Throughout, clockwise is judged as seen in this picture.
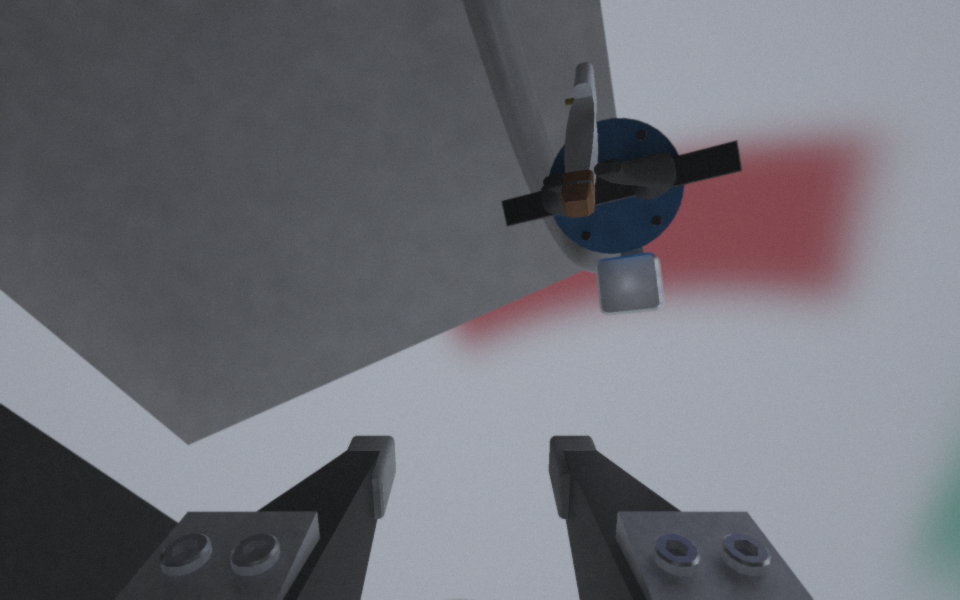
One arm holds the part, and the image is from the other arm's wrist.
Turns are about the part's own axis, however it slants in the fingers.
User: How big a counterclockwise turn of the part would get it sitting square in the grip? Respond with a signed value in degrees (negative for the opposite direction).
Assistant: 7
